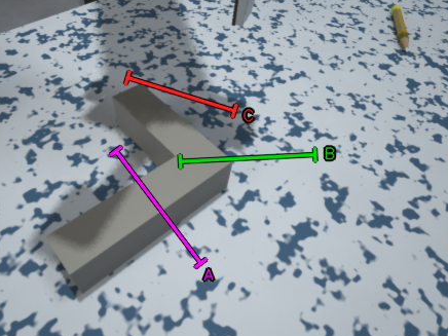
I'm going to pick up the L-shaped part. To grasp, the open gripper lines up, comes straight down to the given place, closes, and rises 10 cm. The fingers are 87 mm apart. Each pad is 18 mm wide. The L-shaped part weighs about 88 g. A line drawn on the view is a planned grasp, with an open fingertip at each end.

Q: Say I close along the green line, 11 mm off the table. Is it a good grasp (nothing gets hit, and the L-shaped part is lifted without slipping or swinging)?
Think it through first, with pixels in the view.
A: Open fingertips: [180, 161] and [315, 154]
Way in: a finger hits the L-shaped part at [179, 157].
Answer: No.
